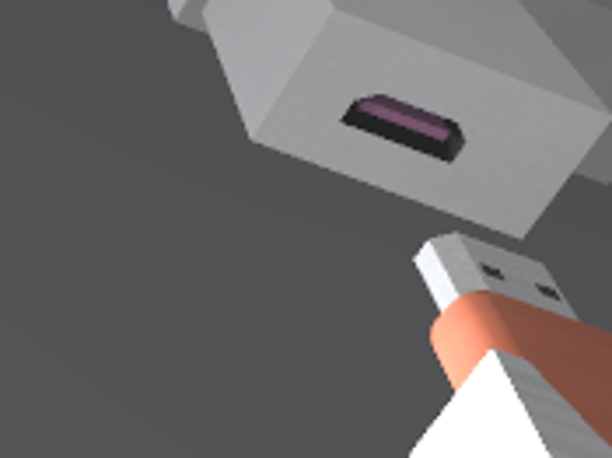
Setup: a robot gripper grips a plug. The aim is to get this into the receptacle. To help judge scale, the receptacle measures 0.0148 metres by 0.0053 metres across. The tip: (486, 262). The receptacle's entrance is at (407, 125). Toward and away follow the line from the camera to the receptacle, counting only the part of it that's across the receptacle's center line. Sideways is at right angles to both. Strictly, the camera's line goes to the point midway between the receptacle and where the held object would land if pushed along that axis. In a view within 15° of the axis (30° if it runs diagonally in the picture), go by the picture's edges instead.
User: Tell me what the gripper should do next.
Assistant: It's lined up and straight, so guide it straight in.
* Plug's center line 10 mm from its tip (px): (539, 353)
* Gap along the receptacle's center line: 19 mm
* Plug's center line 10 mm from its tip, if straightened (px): (538, 353)
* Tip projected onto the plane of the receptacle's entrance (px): (408, 127)
